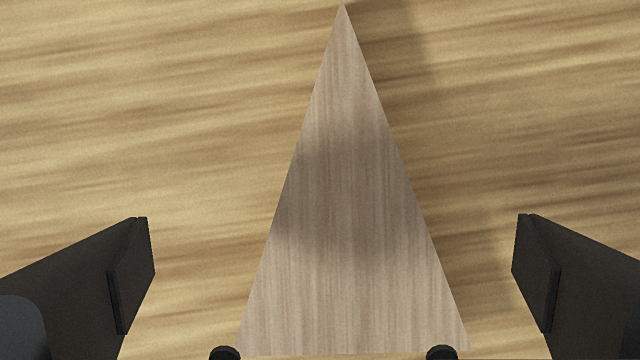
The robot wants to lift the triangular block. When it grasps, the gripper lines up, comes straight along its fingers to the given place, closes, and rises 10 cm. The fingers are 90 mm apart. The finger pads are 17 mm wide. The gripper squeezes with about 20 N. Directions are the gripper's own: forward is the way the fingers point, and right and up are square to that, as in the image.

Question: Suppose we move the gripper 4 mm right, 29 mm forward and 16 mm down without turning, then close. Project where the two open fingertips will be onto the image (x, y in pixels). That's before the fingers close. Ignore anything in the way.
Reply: [197, 242] and [495, 239]

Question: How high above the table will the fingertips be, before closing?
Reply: 14 mm

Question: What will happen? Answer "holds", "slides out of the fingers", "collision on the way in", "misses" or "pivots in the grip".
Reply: holds

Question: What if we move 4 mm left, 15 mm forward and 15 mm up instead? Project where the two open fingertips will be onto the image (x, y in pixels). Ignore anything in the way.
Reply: [145, 166] and [489, 163]
